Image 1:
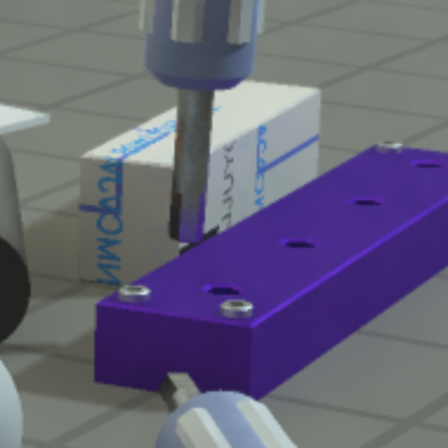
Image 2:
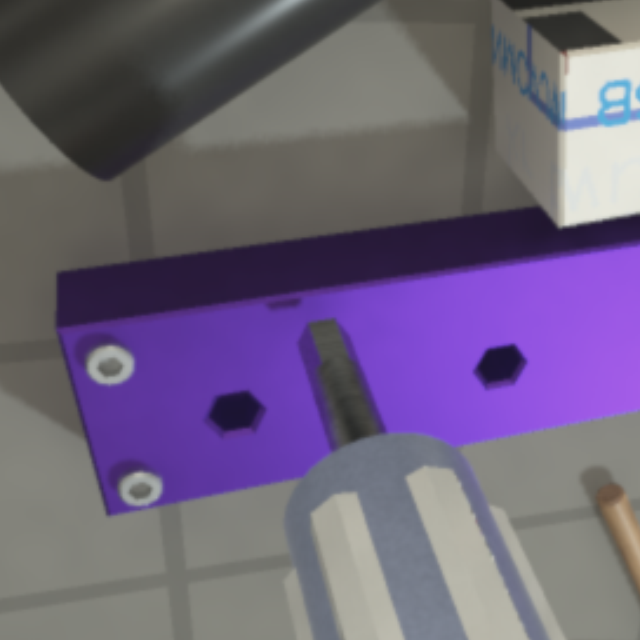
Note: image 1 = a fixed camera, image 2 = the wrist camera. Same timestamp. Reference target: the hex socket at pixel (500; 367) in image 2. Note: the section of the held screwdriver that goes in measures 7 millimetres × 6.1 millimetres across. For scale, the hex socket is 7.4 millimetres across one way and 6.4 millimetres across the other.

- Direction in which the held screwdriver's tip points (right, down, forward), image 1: [-0.05, 0.93, 0.37]
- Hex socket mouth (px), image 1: [299, 242]

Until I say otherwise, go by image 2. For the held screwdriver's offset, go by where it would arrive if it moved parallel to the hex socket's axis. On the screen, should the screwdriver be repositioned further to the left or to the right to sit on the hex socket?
It should be repositioned further to the right.

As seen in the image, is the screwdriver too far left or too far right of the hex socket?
Too far left
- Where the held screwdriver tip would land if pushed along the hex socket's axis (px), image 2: [315, 318]
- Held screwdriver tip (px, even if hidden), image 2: [322, 337]
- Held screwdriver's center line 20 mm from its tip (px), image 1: [192, 140]
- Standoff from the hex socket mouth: 5.1 mm
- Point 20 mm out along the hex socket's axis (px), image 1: [304, 146]
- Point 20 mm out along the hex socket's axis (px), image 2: [545, 445]
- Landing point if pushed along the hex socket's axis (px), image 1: [184, 264]
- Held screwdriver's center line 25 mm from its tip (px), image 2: [363, 454]

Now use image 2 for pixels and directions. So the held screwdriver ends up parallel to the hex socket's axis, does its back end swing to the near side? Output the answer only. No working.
Yes

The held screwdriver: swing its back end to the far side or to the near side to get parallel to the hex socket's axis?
Near side
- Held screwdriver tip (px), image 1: [185, 239]

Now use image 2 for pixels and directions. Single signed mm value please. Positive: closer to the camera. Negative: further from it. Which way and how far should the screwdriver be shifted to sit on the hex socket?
-21.8

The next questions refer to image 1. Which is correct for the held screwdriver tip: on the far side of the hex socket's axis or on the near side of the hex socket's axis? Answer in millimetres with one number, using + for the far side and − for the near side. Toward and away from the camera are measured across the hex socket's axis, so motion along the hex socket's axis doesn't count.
-19.8

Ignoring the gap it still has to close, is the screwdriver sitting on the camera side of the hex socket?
Yes
